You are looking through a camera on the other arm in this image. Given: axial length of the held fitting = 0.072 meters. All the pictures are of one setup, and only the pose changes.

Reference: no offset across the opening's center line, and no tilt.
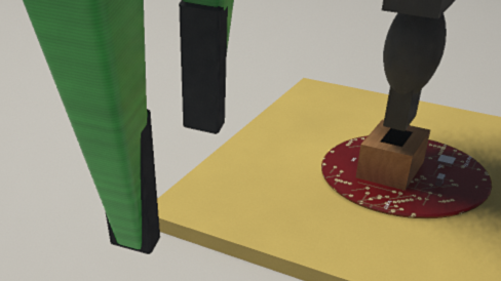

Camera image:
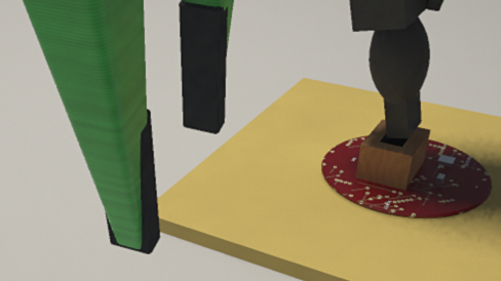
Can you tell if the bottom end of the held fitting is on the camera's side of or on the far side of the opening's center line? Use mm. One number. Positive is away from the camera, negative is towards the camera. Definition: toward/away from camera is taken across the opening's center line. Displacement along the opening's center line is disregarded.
+1.9
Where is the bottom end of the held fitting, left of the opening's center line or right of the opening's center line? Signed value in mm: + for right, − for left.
+2.7
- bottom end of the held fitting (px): [404, 130]
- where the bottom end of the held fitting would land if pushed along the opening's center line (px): [403, 135]
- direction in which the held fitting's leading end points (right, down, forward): [0.24, 0.82, 0.53]

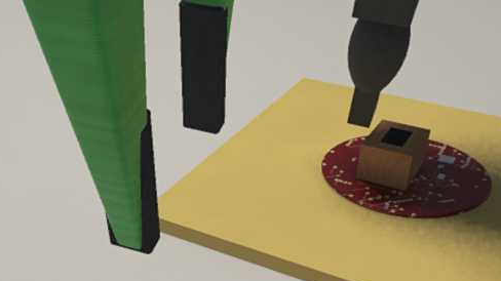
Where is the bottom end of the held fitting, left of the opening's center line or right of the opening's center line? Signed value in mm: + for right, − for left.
-15.9
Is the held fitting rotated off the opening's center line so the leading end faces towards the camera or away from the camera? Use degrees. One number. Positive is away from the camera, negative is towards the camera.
+7
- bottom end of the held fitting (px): [361, 116]
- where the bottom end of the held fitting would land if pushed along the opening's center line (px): [358, 136]
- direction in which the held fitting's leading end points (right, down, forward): [-0.02, 0.71, 0.71]

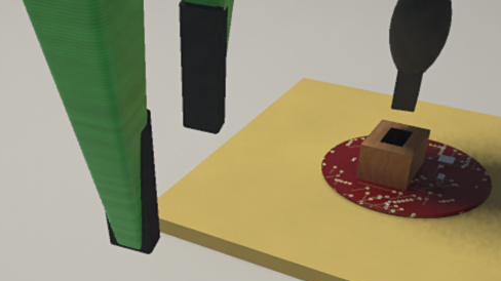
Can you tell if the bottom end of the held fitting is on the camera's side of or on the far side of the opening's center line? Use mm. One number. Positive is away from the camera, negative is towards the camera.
+1.9
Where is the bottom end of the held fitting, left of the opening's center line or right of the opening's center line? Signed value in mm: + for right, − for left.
+0.6
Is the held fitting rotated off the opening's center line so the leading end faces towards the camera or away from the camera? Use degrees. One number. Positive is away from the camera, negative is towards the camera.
0
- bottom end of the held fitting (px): [404, 103]
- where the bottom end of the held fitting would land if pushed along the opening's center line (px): [398, 135]
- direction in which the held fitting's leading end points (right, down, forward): [0.01, 0.80, 0.60]

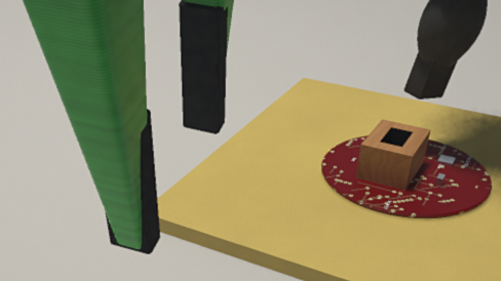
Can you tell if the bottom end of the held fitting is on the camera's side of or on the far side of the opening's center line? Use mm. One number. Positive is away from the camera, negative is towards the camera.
+25.8
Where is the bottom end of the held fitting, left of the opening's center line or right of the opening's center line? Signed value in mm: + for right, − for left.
+7.3
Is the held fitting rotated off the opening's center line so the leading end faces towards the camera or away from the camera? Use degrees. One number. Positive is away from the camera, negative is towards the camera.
-5
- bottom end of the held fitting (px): [422, 94]
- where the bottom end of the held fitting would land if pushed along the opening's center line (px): [418, 115]
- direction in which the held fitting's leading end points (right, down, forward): [-0.18, 0.80, 0.57]

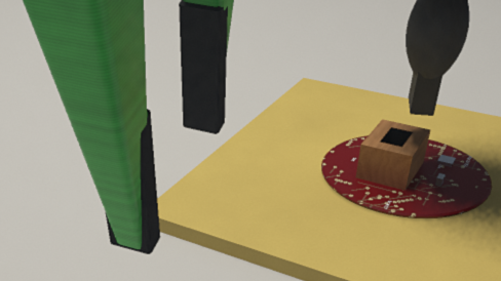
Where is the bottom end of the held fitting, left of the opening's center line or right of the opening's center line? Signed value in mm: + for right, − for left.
+7.1
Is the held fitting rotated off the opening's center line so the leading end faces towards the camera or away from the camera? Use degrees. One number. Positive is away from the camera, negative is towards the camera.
+1
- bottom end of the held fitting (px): [420, 107]
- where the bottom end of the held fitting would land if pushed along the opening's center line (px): [413, 137]
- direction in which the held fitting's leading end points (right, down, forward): [0.02, 0.79, 0.61]

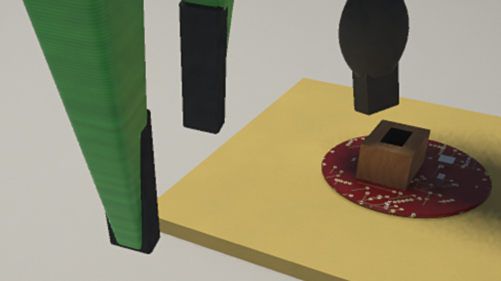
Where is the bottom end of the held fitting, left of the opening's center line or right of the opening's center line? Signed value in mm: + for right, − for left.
-10.3
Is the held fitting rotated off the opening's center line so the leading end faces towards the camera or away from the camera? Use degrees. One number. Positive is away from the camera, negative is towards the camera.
-3
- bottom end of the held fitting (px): [376, 108]
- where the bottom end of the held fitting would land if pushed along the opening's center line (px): [372, 133]
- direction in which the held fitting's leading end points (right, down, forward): [0.18, 0.85, 0.50]

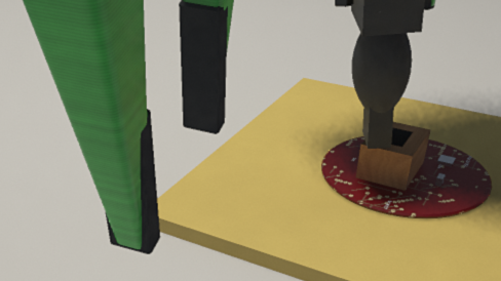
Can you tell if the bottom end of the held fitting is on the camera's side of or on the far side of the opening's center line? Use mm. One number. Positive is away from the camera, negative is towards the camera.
-10.3
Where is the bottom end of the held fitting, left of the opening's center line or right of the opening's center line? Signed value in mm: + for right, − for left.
-8.0
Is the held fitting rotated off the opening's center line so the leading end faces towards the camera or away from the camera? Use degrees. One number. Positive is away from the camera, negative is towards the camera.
-1
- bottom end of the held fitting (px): [376, 140]
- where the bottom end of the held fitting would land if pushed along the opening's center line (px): [375, 144]
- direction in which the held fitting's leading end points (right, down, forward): [0.10, 0.82, 0.56]
